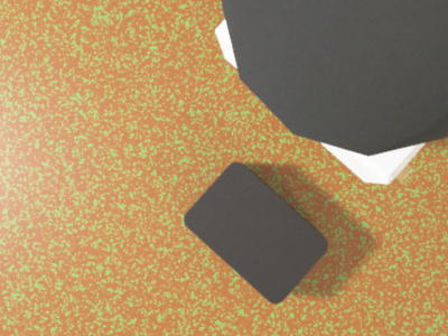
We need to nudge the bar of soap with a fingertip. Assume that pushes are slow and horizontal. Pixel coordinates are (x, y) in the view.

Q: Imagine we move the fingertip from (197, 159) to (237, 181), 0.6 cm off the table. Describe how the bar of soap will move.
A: It slides, and turns clockwise by about 5° (seen from above).
